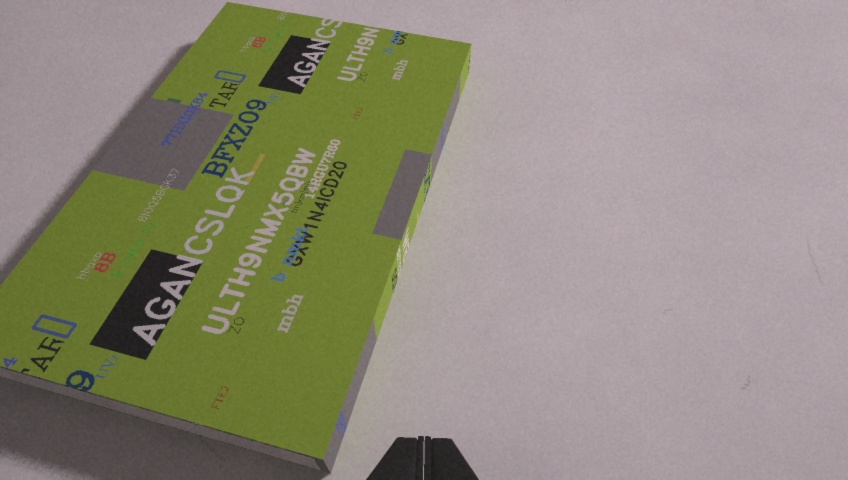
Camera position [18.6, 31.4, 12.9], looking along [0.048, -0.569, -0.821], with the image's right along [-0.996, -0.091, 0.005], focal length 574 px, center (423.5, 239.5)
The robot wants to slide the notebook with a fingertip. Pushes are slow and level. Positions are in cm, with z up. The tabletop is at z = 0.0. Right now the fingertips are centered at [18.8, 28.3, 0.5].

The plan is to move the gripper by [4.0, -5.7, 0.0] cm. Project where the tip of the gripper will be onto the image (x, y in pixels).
[293, 225]

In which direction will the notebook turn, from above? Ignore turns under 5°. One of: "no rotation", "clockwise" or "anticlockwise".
clockwise
